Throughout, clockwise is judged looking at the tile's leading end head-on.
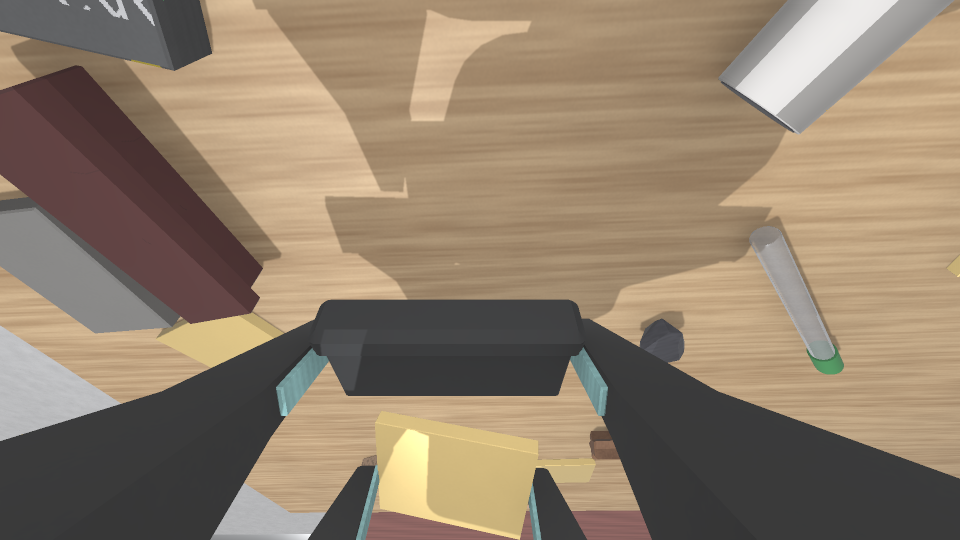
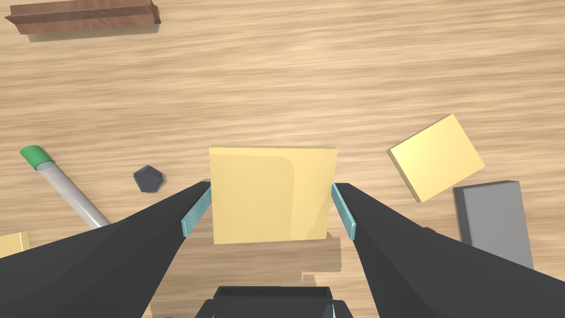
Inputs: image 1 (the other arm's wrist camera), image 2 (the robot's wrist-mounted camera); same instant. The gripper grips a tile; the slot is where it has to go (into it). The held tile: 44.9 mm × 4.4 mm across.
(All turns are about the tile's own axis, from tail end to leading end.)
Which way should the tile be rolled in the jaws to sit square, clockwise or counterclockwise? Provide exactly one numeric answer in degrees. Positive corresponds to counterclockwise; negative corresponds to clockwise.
10
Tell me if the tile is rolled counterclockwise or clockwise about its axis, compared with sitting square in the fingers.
clockwise
